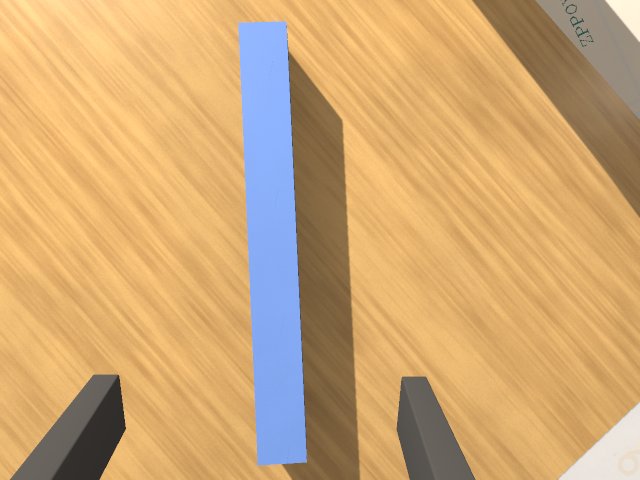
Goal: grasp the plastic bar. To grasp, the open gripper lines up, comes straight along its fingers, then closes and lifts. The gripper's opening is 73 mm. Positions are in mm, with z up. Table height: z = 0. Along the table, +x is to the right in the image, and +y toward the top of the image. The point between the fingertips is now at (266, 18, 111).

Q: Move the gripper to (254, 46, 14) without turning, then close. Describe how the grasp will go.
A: It's held firmly, and lifts cleanly.

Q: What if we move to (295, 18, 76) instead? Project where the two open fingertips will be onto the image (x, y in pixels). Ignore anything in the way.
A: (251, 368) and (464, 370)

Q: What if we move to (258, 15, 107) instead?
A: (101, 406) and (370, 407)

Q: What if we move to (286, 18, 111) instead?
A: (200, 402) and (473, 403)

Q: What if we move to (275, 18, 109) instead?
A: (162, 399) and (432, 401)

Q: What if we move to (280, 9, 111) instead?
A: (176, 434) and (451, 435)

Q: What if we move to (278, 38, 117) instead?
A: (164, 326) and (450, 329)
